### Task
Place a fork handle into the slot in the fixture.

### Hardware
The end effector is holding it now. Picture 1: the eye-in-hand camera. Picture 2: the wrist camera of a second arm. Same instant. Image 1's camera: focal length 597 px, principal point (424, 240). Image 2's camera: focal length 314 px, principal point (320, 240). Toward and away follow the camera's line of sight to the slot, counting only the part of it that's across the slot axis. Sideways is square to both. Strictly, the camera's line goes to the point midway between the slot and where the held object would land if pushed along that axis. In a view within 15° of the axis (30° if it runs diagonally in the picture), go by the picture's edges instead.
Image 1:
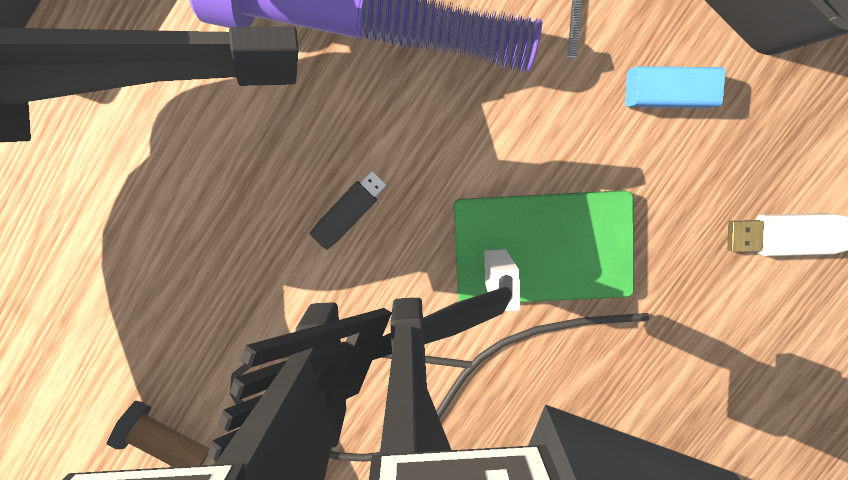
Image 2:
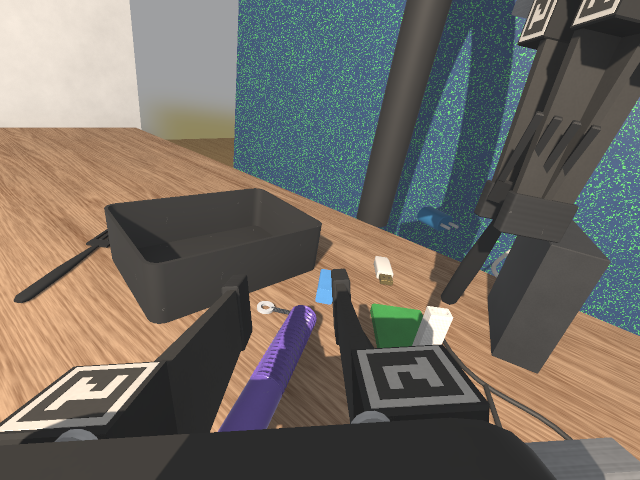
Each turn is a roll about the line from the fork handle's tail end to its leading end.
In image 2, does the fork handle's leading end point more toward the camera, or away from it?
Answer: Away
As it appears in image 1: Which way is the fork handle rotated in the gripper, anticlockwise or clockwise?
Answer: Clockwise
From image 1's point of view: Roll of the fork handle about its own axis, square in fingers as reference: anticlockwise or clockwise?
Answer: Clockwise
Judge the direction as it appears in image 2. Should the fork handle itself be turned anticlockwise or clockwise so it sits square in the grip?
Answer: Anticlockwise
